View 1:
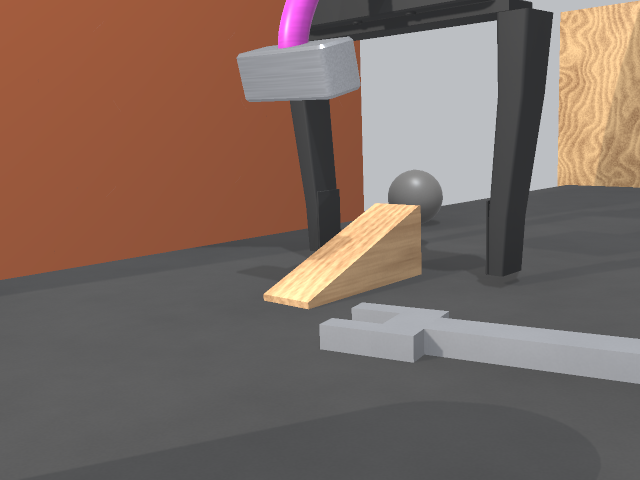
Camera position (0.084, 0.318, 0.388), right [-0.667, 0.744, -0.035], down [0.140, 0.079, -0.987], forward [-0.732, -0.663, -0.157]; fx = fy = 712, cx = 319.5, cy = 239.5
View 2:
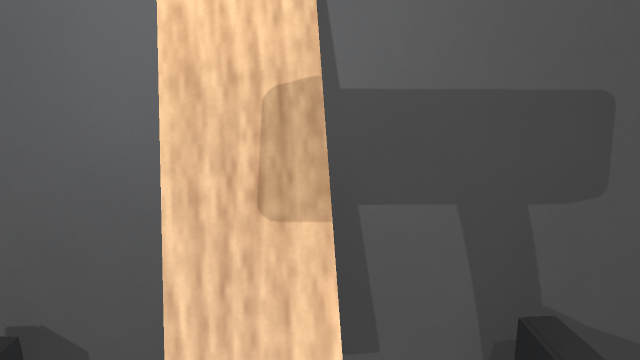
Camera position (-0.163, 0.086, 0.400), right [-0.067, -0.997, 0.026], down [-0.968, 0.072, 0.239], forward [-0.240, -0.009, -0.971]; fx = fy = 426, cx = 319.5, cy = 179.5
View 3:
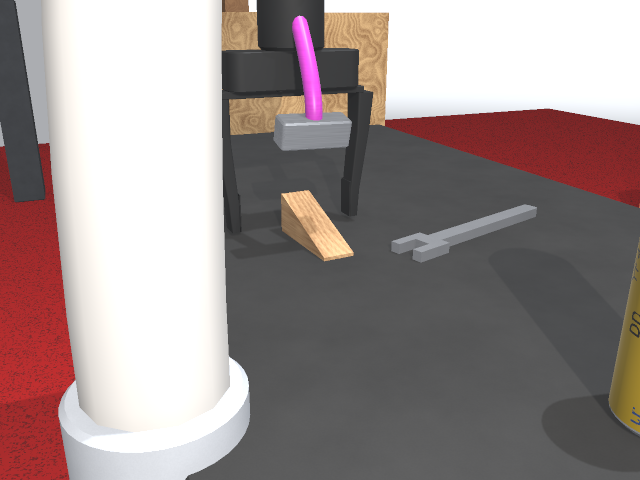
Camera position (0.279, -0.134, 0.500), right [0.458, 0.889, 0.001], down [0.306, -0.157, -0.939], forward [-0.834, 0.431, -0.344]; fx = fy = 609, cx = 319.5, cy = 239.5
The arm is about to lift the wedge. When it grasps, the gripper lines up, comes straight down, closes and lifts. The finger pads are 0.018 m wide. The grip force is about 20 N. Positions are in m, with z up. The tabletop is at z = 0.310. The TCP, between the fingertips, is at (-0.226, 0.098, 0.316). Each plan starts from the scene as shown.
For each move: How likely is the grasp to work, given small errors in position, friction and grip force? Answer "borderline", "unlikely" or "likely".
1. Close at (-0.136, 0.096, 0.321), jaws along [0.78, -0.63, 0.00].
unlikely
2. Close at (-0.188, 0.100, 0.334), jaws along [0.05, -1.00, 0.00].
likely
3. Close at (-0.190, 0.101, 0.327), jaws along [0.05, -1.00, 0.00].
likely
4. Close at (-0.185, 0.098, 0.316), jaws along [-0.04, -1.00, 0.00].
likely
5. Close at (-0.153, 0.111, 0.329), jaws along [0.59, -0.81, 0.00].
unlikely
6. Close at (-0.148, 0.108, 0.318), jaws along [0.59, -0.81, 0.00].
unlikely
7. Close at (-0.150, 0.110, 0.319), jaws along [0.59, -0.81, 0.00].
unlikely
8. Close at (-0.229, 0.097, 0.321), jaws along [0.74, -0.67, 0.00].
unlikely
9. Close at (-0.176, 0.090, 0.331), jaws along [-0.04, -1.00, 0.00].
borderline
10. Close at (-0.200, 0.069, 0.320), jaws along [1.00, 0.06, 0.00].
unlikely
